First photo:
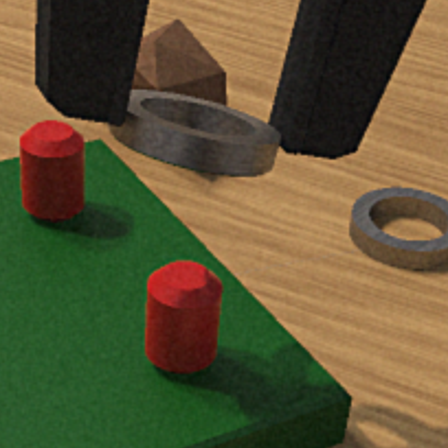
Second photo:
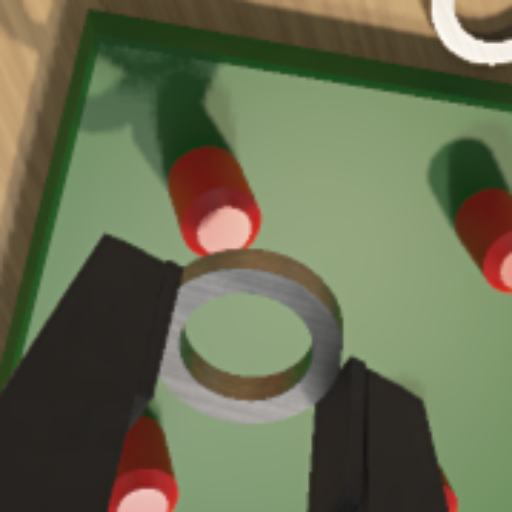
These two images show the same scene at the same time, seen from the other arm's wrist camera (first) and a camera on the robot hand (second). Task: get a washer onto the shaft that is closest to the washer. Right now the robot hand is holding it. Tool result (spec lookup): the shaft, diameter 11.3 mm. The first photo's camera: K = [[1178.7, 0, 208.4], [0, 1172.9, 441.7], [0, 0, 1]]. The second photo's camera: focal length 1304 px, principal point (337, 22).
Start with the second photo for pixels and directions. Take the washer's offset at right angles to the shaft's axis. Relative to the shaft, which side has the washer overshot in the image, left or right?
Left
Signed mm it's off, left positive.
1.2 mm
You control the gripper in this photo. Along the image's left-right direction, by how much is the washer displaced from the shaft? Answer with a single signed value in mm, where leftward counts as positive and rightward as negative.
+1.2 mm
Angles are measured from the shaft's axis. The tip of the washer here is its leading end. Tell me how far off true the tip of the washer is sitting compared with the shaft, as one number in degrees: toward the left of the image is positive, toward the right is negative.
-18°
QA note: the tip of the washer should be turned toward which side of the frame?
Left
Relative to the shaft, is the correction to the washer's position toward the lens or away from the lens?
Toward the lens
